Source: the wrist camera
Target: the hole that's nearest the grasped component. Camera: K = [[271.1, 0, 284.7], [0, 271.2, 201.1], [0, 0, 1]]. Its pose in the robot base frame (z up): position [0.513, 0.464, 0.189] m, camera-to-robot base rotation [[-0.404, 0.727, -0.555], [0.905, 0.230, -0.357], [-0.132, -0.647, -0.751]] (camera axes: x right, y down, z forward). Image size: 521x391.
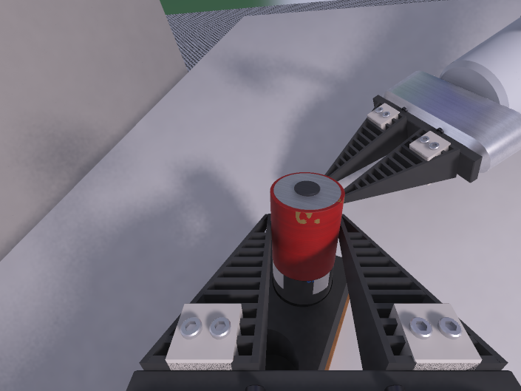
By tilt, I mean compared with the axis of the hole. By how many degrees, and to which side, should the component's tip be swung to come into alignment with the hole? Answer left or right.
4 degrees, right

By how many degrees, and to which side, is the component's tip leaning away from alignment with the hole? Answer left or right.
4 degrees, left

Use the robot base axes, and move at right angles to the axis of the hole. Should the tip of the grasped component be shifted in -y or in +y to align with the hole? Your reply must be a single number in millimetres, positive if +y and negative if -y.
-0.9

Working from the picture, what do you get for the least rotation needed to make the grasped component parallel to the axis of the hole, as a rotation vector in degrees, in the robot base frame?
[1, 8, 0]

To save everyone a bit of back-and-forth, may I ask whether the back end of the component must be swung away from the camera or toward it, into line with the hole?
Toward

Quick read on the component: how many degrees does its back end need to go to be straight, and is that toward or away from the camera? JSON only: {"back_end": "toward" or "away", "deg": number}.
{"back_end": "toward", "deg": 7}

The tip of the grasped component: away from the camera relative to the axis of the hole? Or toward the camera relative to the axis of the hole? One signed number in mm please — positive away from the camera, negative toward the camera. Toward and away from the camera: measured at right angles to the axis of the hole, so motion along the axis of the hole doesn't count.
-2.2

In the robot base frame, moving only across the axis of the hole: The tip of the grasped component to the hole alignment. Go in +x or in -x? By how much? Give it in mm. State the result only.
2.0 mm -x

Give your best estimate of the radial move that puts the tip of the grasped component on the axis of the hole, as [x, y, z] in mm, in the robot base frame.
[-2.0, -0.9, -0.3]
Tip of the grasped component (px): (302, 279)
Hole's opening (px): (302, 278)
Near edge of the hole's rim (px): (303, 307)
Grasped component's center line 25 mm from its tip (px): (303, 248)
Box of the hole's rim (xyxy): [272, 254, 332, 307]
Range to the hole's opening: 16.5 cm
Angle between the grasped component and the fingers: 90°
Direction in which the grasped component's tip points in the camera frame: [0.00, 0.82, 0.57]
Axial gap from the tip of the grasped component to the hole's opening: 2.2 mm
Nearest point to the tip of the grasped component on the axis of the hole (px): (302, 276)
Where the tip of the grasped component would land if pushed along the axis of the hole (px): (302, 281)
